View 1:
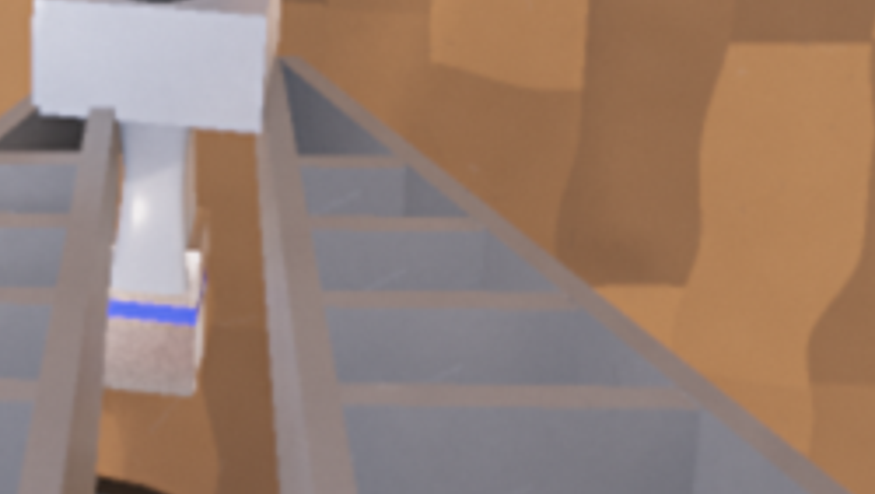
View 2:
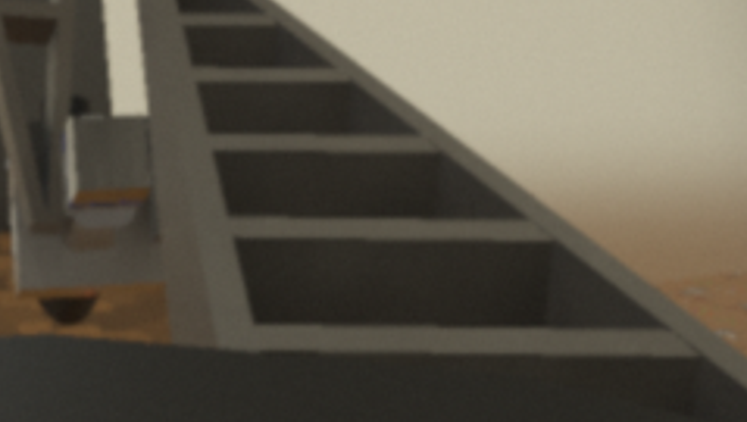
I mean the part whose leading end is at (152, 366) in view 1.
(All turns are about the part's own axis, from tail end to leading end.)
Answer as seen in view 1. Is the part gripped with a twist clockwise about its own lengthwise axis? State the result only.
yes

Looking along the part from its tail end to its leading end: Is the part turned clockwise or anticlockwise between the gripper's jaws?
clockwise

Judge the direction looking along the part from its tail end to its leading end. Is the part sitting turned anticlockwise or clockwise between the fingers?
clockwise
